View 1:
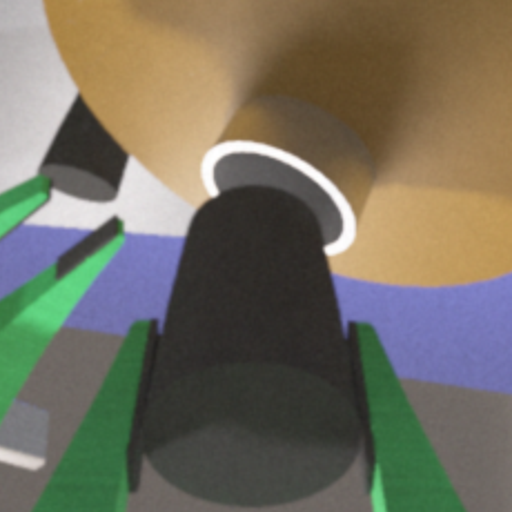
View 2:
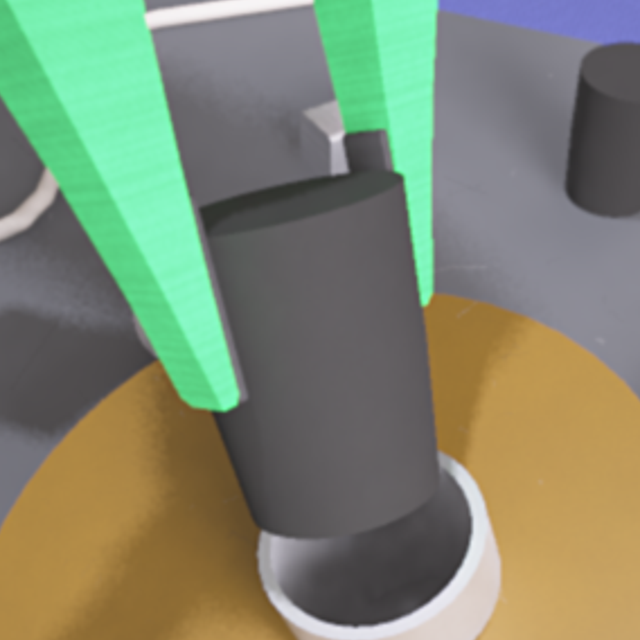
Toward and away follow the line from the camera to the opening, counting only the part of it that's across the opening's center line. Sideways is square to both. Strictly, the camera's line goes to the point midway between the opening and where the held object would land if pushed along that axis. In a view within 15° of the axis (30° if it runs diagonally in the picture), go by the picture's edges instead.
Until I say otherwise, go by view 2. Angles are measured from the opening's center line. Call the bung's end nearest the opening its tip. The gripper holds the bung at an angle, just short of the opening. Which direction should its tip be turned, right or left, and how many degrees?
Right, 10.9 degrees
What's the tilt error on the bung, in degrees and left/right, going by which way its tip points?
10.9° left
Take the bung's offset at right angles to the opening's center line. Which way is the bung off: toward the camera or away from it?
Away from the camera, 0.9 mm.
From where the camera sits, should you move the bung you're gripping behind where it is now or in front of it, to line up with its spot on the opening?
In front
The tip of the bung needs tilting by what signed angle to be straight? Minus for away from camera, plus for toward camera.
-27.8°
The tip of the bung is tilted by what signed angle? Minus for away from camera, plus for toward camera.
+27.8°
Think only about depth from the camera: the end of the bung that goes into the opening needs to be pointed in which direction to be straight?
Away from the camera
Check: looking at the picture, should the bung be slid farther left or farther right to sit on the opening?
Farther right
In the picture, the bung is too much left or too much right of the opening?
Too much left
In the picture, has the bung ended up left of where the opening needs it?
Yes
